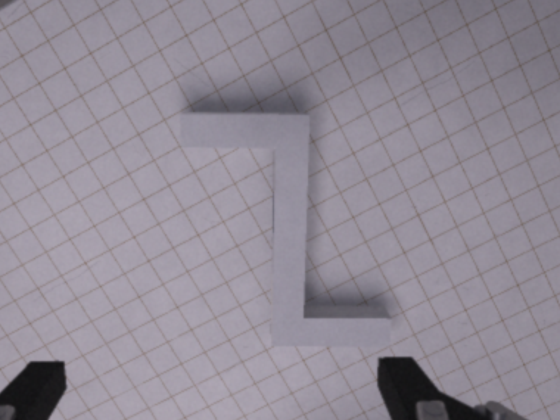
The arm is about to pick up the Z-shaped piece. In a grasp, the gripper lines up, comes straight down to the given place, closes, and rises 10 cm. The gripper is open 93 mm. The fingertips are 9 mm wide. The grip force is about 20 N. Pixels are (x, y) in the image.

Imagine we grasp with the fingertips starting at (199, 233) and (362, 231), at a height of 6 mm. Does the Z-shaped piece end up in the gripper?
Yes
